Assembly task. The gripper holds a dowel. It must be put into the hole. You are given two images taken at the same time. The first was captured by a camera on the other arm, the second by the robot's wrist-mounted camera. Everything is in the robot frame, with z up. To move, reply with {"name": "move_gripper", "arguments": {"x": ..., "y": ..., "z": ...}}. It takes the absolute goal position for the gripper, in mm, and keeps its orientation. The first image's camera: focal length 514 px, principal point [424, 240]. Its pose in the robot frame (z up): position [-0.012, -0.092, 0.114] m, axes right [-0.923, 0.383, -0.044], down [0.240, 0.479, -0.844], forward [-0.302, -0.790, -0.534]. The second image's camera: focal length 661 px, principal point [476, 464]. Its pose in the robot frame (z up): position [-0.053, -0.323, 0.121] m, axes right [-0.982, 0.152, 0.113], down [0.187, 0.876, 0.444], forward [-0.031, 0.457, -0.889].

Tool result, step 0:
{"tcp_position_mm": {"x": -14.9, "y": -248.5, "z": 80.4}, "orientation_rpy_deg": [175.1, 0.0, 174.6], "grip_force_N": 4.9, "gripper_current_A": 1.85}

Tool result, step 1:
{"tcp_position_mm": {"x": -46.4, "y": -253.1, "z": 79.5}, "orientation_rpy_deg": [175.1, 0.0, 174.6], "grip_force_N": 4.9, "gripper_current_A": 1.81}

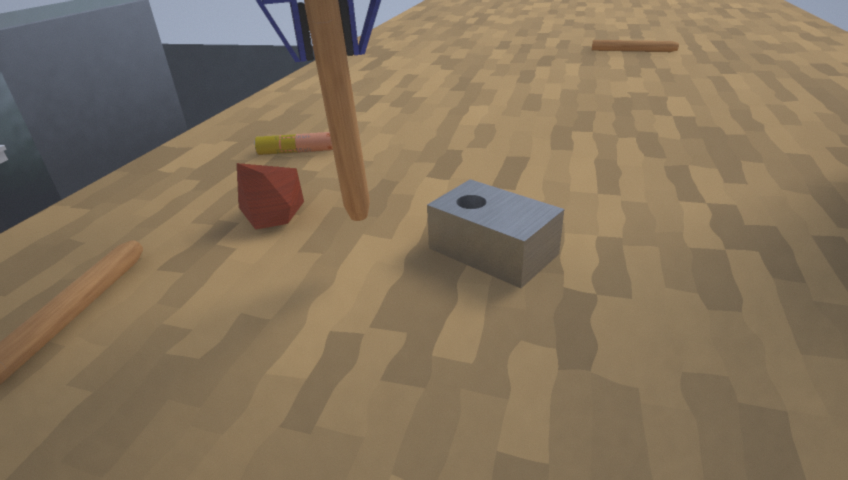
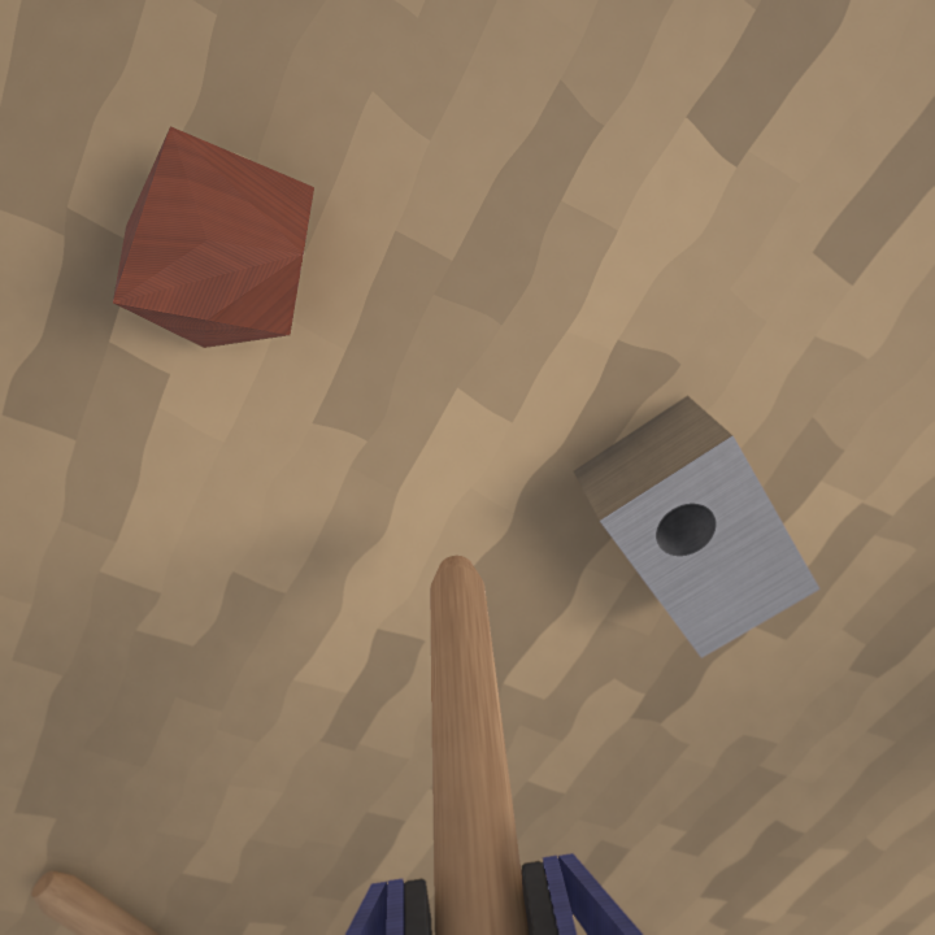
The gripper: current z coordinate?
79.5
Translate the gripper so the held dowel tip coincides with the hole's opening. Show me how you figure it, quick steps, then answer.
Now at {"x": -46.4, "y": -253.1, "z": 79.5}
Move by {"x": -43.7, "y": 3.5, "z": -3.1}
x: -46.4 - 43.7 = -90.1
y: -253.1 + 3.5 = -249.6
z: 79.5 - 3.1 = 76.4
Answer: {"name": "move_gripper", "arguments": {"x": -90.1, "y": -249.6, "z": 76.4}}
